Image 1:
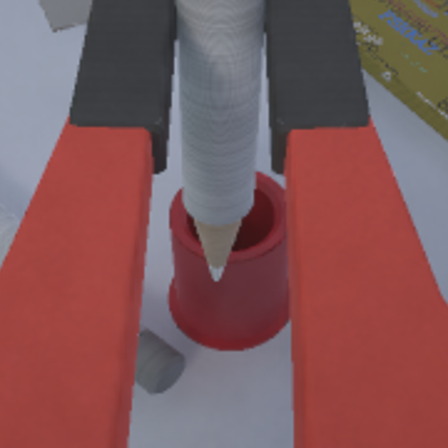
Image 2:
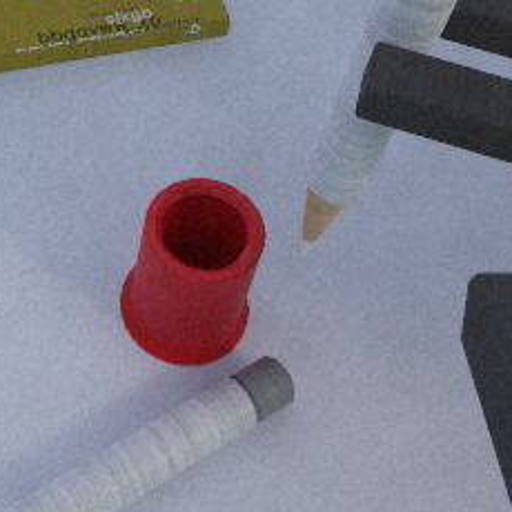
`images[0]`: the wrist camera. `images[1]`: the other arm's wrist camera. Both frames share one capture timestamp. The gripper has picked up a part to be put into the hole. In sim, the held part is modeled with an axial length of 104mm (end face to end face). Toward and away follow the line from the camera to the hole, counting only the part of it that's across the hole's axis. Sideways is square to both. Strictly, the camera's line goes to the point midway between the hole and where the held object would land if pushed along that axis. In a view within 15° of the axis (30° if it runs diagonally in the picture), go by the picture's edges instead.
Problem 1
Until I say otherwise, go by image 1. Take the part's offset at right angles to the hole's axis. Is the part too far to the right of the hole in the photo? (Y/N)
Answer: N
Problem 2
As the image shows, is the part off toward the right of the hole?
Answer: No
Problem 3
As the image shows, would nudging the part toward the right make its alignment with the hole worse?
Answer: No
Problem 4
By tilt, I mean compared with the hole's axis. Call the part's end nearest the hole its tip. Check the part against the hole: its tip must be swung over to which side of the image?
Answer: Right
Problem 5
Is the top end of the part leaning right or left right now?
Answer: Right
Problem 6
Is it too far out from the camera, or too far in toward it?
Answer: Too far in toward the camera, 19 mm.
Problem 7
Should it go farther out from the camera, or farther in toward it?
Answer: Farther out from the camera, 19 mm.
